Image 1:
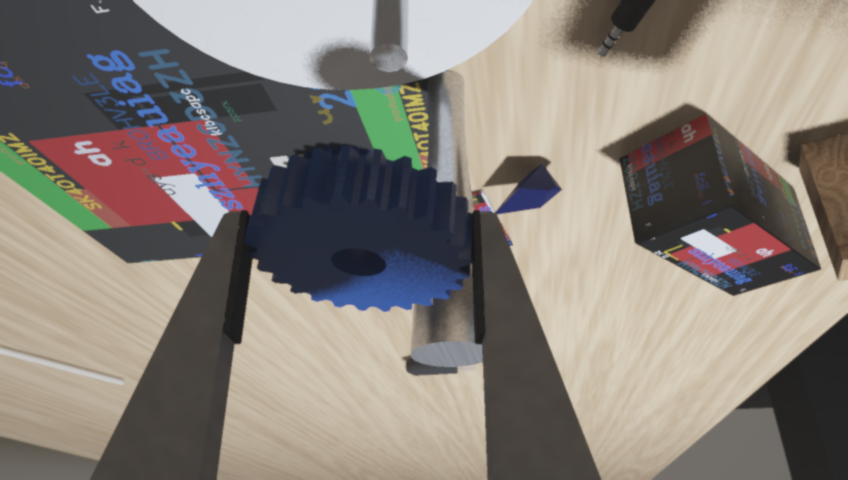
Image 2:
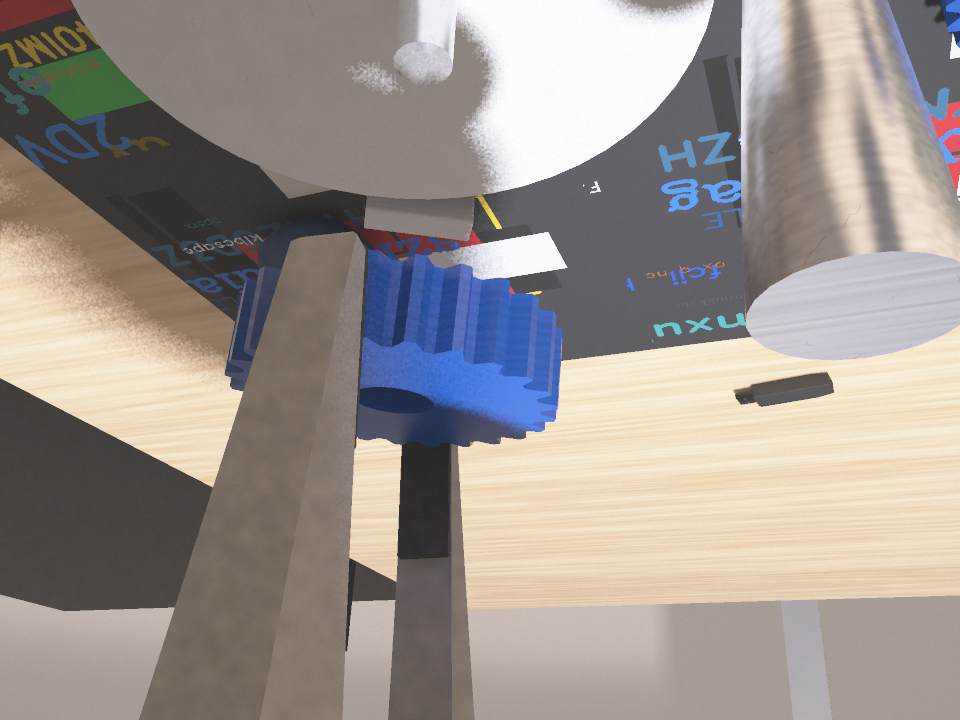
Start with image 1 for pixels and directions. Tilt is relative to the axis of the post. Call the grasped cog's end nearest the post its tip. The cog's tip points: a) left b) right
b

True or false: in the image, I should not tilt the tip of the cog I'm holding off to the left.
False

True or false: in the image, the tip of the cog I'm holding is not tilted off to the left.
True

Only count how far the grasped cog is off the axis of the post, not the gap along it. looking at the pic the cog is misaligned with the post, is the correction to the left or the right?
to the right

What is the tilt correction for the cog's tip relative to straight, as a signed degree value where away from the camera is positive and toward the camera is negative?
-3°
